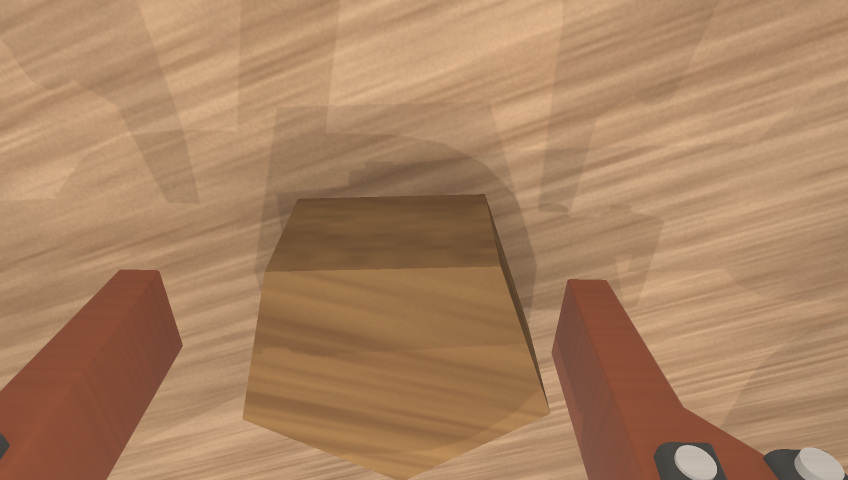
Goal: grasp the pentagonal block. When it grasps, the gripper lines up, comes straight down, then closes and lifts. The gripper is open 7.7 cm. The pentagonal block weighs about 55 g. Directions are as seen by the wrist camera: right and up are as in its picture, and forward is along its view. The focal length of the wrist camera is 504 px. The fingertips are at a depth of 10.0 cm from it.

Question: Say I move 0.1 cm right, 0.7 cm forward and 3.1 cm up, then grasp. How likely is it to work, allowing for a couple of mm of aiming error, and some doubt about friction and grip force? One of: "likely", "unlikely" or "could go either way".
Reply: unlikely

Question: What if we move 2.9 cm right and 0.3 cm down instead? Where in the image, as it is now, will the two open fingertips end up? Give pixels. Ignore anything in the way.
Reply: (317, 327) and (703, 335)

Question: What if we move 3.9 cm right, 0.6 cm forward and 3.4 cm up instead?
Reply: (372, 146) and (735, 155)
